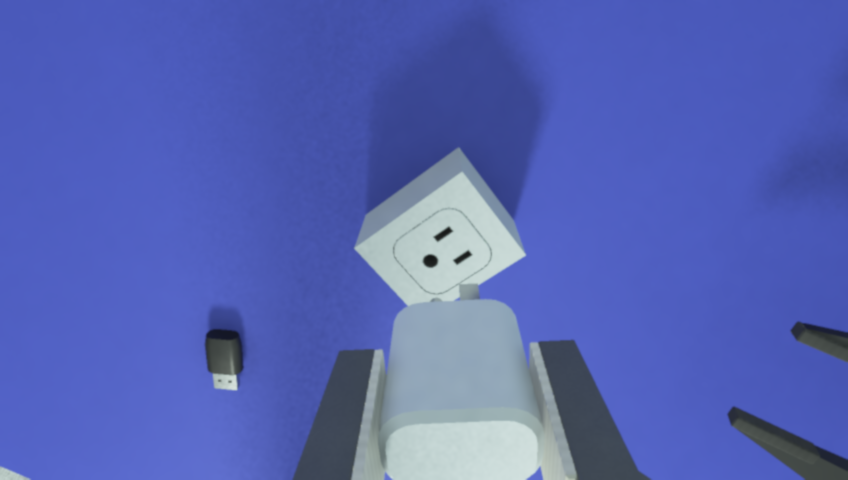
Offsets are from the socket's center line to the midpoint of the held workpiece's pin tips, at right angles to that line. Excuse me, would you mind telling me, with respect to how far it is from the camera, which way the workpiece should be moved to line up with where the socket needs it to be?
Nearer the camera
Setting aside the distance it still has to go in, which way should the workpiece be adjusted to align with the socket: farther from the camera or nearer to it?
Nearer
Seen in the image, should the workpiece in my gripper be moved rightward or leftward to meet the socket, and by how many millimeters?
Leftward, 3.4 mm
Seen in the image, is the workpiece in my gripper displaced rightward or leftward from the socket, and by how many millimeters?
Rightward, 3.4 mm
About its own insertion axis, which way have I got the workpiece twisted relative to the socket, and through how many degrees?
Clockwise, through 34 degrees.
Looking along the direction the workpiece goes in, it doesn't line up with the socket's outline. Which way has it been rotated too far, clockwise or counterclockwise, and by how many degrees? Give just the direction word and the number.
clockwise 34
